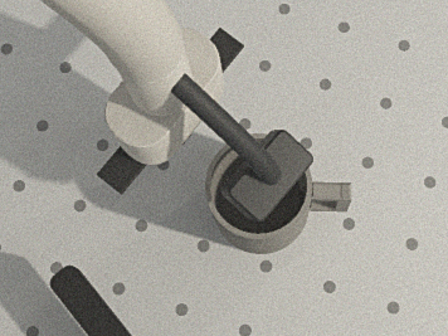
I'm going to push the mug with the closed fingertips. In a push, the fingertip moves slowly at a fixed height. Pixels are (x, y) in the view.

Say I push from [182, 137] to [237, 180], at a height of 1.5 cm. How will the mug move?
It slides along with almost no turn.
